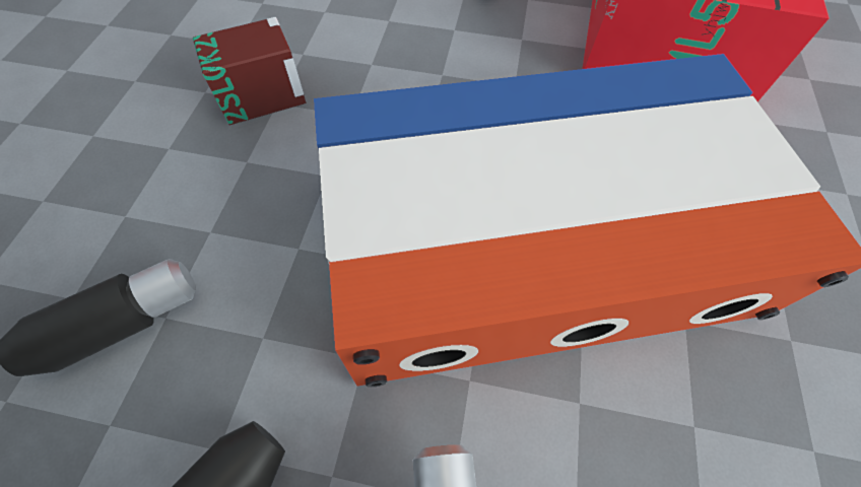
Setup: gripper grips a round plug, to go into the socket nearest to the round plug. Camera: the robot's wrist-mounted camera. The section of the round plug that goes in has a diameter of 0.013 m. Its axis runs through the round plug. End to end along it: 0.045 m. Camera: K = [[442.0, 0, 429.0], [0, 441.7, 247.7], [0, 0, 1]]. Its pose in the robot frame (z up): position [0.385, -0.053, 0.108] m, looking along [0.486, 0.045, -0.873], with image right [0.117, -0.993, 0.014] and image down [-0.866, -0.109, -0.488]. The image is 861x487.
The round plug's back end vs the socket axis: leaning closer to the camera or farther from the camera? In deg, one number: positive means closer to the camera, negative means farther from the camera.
0

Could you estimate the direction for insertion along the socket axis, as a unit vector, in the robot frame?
[0.96, 0.29, 0.00]
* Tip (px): (441, 447)
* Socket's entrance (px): (439, 358)
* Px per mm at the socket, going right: 4.1
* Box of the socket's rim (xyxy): [411, 349, 466, 367]
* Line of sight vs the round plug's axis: 85°
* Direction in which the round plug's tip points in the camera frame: [-0.08, -0.87, 0.48]
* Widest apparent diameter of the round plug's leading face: 41 px
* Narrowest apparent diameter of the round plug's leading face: 4 px
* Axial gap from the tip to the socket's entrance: 20 mm

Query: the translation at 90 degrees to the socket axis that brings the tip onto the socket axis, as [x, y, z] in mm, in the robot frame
[0.9, -2.9, -1.5]
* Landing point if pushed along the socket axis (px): (426, 359)

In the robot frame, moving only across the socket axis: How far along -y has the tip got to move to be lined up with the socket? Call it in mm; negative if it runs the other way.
3
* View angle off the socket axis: 75°

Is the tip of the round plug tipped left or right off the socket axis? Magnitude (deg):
5° right

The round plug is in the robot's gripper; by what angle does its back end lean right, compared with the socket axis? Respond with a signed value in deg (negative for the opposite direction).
-5

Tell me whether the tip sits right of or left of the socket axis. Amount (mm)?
3 mm left

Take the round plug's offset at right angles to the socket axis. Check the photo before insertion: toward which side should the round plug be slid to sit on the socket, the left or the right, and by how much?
The right, 3 mm
